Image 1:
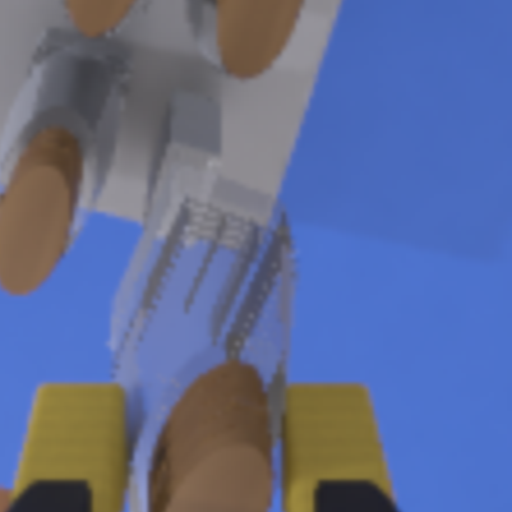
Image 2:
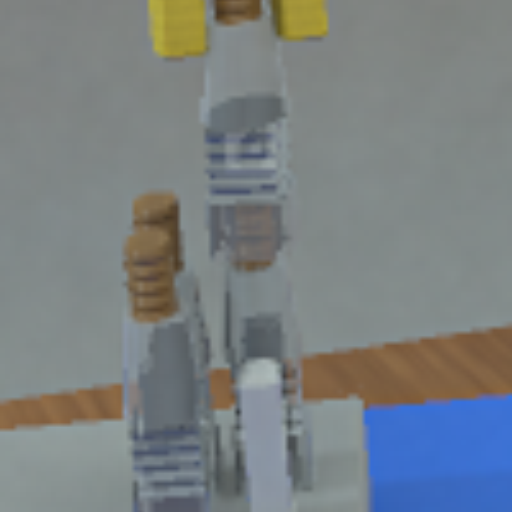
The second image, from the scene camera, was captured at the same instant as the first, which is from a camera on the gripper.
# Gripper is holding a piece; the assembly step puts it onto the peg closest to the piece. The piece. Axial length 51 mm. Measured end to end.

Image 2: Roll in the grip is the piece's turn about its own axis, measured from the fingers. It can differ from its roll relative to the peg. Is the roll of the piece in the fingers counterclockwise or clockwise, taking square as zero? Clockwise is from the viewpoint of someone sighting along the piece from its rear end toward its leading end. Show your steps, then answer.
Across its leading end, its midline runs from (218, 250) to (295, 247)
Square in the fingers, that would run from (219, 254) to (294, 244)
So it's rolled about 23° clockwise
Answer: clockwise

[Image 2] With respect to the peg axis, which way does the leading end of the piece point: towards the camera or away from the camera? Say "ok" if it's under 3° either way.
ok

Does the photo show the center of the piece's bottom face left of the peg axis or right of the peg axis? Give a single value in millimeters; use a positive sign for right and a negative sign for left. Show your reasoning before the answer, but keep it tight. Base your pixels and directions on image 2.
Leading end at (256, 249), peg at (257, 366)
Gap along the axis ≈ 19.3 mm
Pushed straight on, it lands at (268, 363)
Its miss has a component of 11.0 px right
Scale that way ≈ 6.11 px/mm
Offset = 11.0 / 6.11 = 1.8 mm
Answer: 1.8

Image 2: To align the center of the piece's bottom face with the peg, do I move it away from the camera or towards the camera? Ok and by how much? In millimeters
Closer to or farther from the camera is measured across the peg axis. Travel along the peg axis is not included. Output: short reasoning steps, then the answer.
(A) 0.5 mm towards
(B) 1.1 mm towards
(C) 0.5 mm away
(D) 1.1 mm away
Image 2: leading end at (256, 249), peg at (257, 366)
Image 1: leading end at (198, 253), peg at (181, 199)
Let g be the gap along the axis, d the offset away from image 2's camera, and s the offset to the right in image 2
s ≈ 1.8 mm
In image 2 it looks 19.0 mm out along the axis: 0.97 g + 0.26 d = 19.0
In image 1 it looks 5.7 mm out along the axis: 0.33 g - 0.92 d + 0.19 s = 5.7
Solving: g = 19.3 mm, d = 1.1 mm
Answer: B

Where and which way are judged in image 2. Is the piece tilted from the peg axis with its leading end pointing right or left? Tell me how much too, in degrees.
1° left
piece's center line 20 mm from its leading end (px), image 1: (202, 338)
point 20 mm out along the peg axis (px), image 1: (179, 262)
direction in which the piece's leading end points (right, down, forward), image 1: [-0.02, -0.26, 0.97]
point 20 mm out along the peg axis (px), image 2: (245, 248)
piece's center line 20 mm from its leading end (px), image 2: (247, 130)
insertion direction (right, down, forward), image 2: [0.10, 0.98, 0.17]
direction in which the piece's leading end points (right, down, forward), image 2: [0.07, 0.98, 0.19]
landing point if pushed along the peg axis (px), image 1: (199, 193)
